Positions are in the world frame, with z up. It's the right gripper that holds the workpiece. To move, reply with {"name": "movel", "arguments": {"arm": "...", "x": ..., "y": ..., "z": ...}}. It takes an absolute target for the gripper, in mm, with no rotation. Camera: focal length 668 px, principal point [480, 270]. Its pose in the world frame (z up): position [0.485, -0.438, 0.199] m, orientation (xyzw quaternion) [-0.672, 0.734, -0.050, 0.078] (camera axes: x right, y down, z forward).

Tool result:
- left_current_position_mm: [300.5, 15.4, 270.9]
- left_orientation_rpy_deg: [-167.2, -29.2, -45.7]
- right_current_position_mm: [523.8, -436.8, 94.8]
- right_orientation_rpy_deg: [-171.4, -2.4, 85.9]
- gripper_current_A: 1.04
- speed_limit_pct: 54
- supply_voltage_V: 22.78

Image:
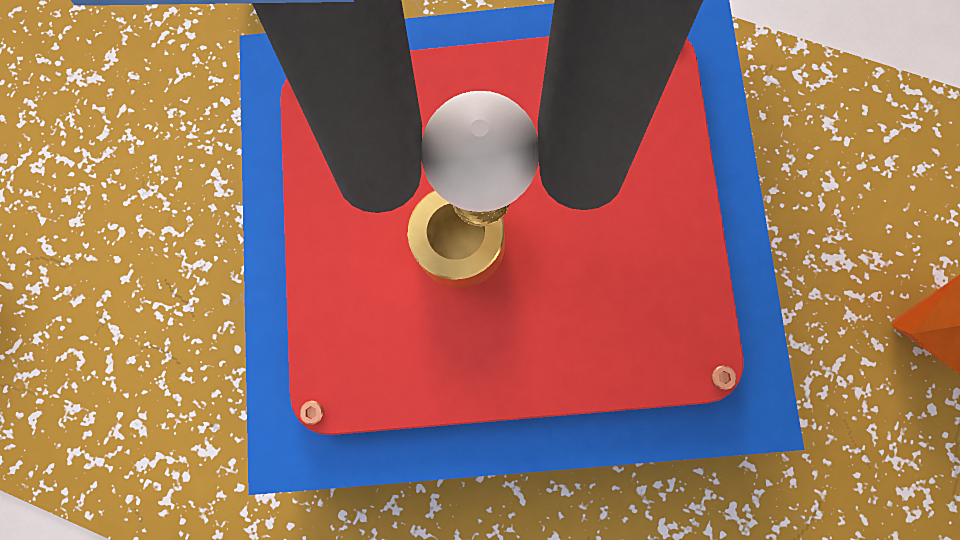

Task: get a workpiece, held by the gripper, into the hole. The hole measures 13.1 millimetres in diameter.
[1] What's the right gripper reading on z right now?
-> 94.8

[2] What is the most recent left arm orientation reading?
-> [-167.2, -29.2, -45.7]

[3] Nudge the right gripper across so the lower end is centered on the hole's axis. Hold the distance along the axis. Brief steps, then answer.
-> Now at [523.8, -436.8, 94.8]
Move by [-1.9, 6.6, 0.0]
x: 523.8 - 1.9 = 521.9
y: -436.8 + 6.6 = -430.2
z: 94.8 + 0.0 = 94.8
Final answer: {"name": "movel", "arguments": {"arm": "right", "x": 521.9, "y": -430.2, "z": 94.8}}

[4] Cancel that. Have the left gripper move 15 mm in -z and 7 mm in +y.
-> {"name": "movel", "arguments": {"arm": "left", "x": 300.5, "y": 22.4, "z": 255.9}}
